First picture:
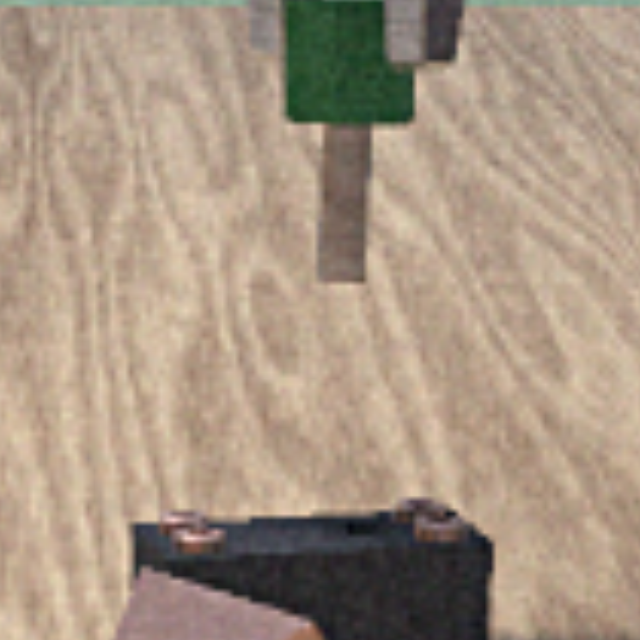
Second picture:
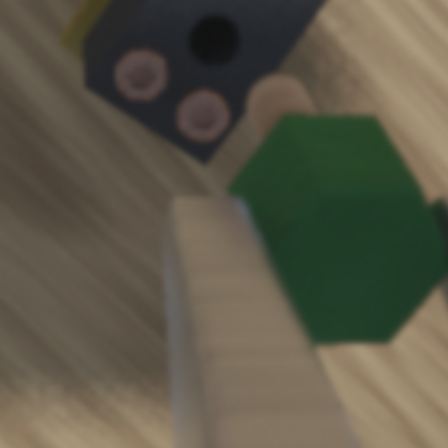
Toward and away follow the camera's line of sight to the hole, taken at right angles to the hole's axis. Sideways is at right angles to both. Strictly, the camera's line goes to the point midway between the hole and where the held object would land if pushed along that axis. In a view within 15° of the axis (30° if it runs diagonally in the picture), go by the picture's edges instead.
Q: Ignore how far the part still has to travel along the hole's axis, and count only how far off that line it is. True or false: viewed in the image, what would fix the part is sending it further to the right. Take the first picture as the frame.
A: True
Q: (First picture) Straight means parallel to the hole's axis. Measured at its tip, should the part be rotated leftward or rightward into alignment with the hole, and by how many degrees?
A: Rightward, 2°
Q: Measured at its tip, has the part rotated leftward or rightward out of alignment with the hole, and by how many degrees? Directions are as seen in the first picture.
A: Leftward, 2°
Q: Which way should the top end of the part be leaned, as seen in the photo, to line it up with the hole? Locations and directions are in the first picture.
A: Left
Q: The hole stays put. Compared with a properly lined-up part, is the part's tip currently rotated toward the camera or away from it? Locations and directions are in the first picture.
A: The tip is rotated 6° toward the camera.
